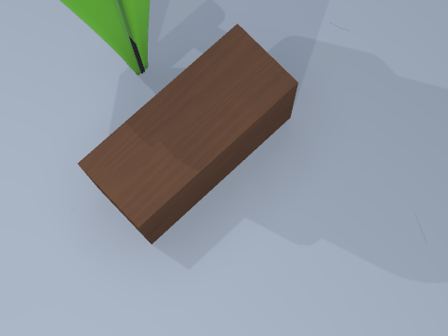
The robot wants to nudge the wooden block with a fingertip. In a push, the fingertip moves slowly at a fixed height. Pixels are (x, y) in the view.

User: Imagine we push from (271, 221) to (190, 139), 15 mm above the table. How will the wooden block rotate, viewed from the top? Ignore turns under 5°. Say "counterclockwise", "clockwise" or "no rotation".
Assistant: no rotation
